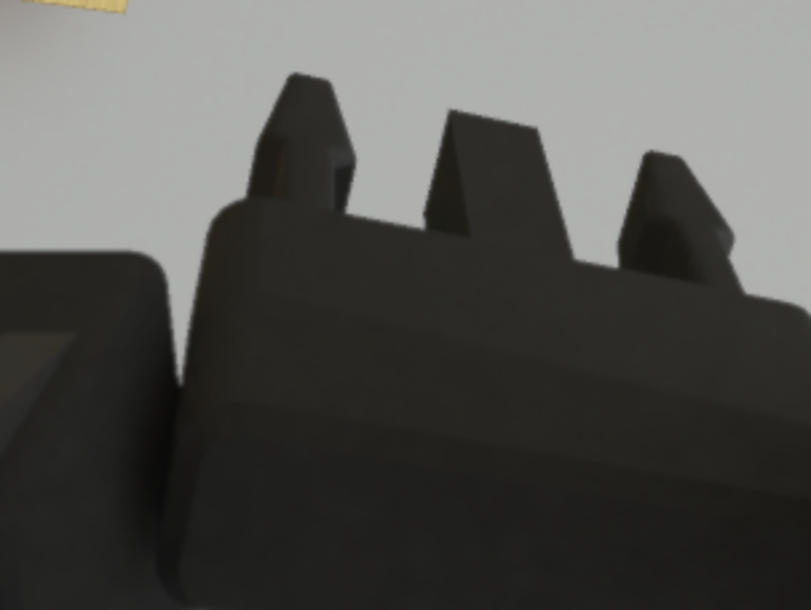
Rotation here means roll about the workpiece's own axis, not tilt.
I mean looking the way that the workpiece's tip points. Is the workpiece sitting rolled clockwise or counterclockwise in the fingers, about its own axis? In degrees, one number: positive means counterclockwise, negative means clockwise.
-16
